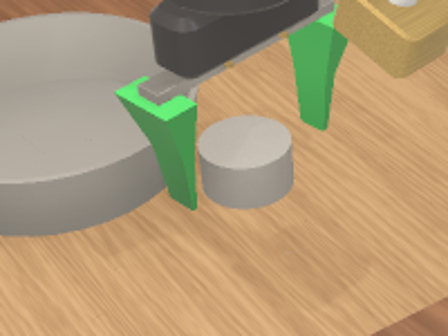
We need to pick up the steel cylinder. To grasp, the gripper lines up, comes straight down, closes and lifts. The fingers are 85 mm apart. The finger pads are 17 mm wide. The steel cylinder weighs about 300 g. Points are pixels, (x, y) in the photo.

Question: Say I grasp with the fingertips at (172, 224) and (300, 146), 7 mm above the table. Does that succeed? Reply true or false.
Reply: true
